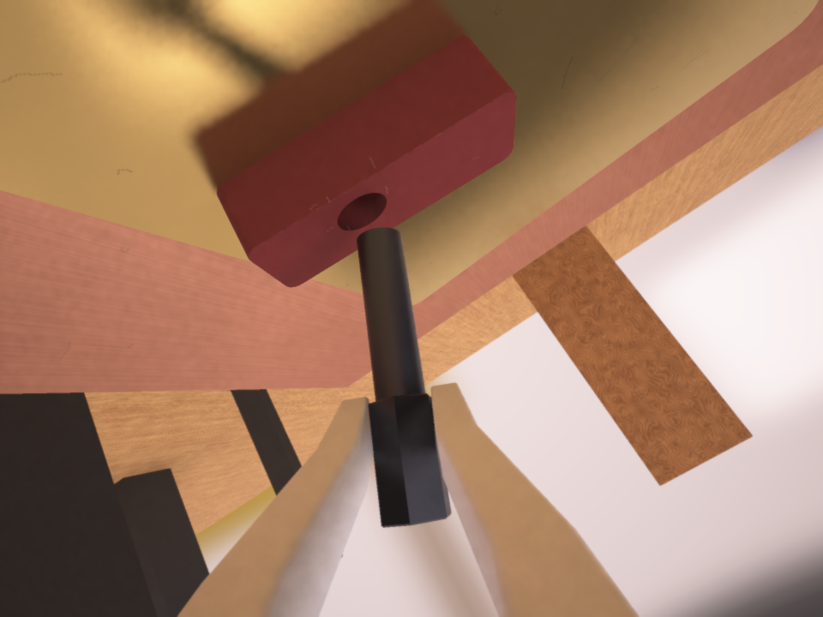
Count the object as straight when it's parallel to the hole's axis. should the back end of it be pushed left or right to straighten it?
right
